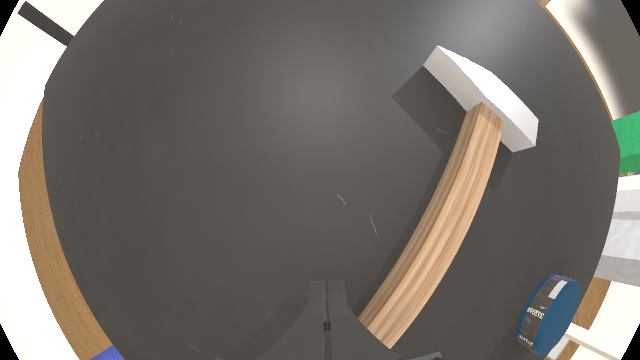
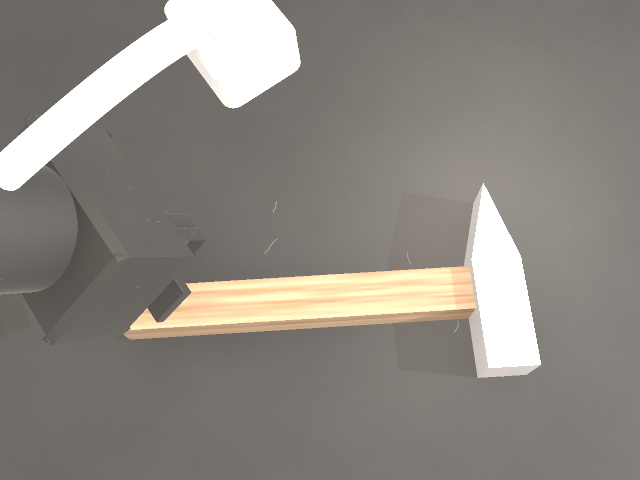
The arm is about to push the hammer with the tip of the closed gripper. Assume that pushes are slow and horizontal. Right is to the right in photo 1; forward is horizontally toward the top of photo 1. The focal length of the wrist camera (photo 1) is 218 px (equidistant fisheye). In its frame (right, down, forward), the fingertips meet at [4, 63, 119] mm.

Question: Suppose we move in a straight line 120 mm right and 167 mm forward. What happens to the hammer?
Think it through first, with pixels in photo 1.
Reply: The push goes from [326, 286] to [468, 56].
In photo 1, it goes mostly up.
The center of mass is at [490, 116].
The push's line passes left of the center of mass.
Pushing up, left of the center of mass, turns it clockwise.
Answer: It slides, and turns clockwise by about 45° (seen from above).
